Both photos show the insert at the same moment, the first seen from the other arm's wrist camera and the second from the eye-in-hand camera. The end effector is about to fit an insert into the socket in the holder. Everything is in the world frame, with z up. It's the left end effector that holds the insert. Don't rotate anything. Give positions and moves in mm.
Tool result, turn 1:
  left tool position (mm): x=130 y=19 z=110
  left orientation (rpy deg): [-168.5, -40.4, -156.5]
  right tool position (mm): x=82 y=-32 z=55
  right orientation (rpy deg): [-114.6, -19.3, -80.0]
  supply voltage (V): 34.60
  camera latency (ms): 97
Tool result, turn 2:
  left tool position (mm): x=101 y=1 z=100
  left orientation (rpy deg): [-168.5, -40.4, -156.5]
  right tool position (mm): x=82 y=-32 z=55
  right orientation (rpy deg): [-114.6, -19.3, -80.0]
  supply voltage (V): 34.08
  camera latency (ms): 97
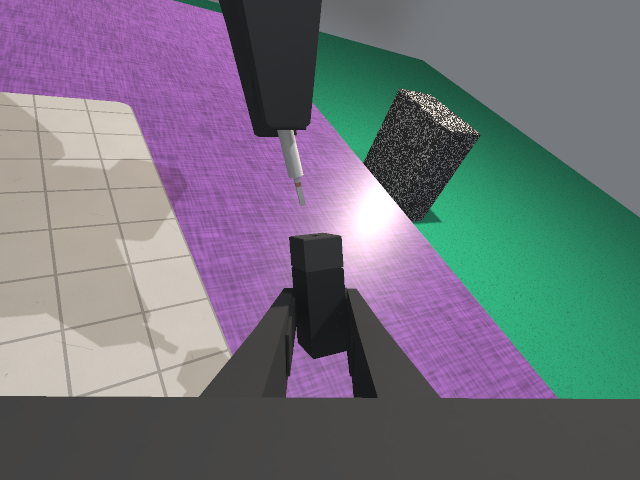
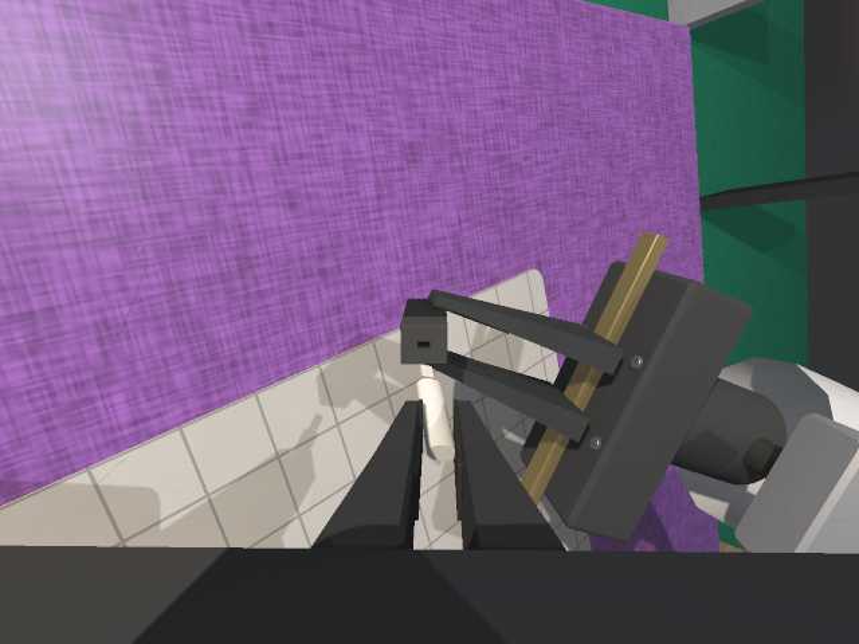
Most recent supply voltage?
34.08 V
